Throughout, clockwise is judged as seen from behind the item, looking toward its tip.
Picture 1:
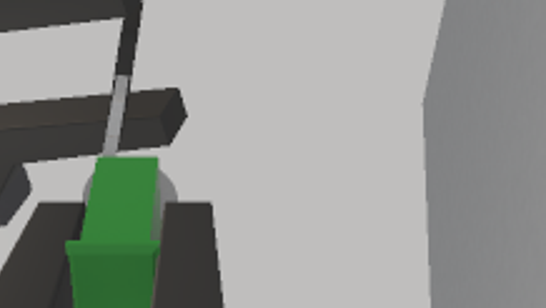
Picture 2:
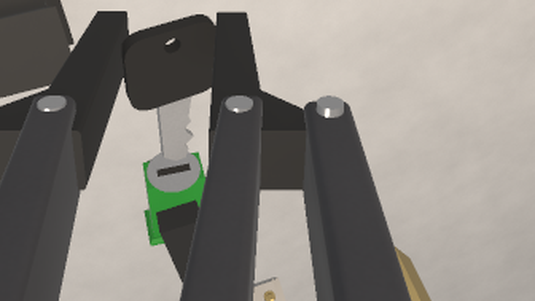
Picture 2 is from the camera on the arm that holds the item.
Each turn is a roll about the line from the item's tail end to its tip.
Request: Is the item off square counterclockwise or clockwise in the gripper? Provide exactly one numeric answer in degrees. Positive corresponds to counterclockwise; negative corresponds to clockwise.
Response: 25
